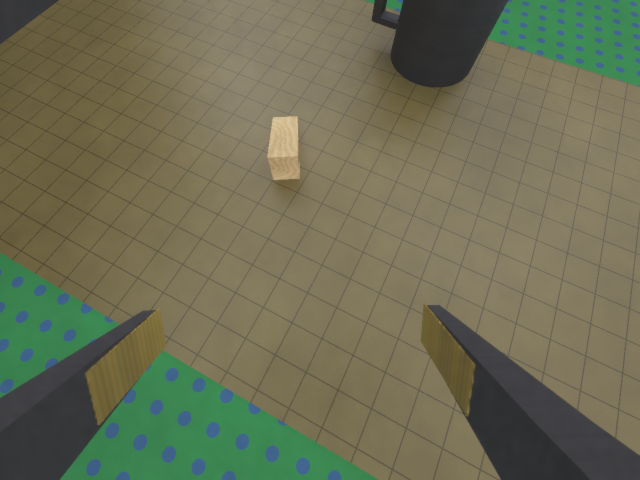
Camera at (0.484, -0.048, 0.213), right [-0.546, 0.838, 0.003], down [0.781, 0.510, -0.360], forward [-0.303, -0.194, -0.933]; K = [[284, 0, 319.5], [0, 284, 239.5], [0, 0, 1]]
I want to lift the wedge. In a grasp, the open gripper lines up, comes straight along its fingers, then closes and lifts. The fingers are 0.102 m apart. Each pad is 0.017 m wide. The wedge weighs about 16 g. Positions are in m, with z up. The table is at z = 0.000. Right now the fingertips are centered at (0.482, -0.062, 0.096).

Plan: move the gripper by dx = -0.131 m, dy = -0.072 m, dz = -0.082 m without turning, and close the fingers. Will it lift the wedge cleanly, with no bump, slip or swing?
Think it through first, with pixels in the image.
Open fingertips: (260, 151) and (379, 150)
Their height above the table: 0.014 m
Way in: clear.
The fingers overlap it by 0.025 m from their tips.
Width at the pads: 0.022 m
Once gripped, the pads press on it head-on.
Weight: about 16 g
Center of mass: (284, 148)
The pads can hold that.
Answer: Yes.

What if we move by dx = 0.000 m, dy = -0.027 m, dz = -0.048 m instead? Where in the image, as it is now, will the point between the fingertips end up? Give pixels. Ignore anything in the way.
(261, 304)

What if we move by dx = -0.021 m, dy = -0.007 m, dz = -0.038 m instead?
(311, 289)

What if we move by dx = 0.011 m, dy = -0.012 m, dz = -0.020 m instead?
(261, 333)

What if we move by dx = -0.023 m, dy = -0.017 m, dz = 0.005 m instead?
(291, 252)

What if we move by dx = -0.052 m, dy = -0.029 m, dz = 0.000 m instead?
(305, 193)

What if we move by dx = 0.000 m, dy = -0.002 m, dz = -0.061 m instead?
(299, 331)

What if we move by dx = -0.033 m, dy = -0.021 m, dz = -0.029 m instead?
(301, 253)

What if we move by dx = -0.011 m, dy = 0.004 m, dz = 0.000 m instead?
(317, 305)
